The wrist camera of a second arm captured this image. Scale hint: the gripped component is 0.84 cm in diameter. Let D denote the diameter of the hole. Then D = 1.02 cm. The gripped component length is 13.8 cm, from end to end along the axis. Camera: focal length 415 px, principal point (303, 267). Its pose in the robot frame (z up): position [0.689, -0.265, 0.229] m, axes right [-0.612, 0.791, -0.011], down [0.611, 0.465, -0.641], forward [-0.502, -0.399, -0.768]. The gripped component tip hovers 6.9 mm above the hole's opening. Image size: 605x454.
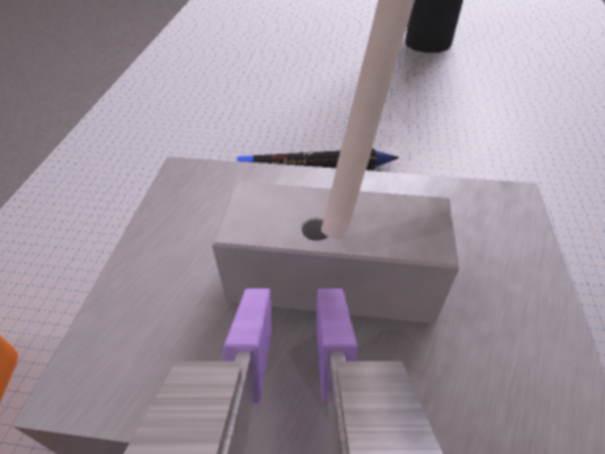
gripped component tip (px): (334, 232)
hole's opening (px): (316, 229)
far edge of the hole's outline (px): (317, 218)
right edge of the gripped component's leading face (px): (347, 234)
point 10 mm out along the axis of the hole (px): (316, 207)
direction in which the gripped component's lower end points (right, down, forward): [-0.19, 0.83, 0.52]
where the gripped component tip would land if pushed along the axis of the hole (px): (333, 246)

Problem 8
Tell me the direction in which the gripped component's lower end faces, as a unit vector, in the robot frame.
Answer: [0.36, 0.02, -0.93]

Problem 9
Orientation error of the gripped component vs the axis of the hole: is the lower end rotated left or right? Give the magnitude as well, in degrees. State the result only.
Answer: left, 11 degrees

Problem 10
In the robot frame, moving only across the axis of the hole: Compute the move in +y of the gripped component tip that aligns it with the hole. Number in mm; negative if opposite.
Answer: -9

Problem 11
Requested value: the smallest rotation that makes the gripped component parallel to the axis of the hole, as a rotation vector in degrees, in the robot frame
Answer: [-1, 21, 0]

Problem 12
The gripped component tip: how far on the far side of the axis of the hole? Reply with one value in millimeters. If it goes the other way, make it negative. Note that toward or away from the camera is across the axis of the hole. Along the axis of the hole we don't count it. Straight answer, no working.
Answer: -8

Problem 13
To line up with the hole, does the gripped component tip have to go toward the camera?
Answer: no

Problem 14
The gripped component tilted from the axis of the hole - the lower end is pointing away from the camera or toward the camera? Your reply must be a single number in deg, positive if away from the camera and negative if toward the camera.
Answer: -19

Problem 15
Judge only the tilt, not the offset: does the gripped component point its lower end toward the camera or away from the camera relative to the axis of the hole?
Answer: toward

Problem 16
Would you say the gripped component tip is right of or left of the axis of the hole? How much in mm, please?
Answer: right, 6 mm

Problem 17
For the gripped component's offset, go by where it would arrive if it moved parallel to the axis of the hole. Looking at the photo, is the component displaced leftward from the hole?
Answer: No

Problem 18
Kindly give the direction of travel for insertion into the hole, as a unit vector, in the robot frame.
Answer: [0.00, 0.00, -1.00]
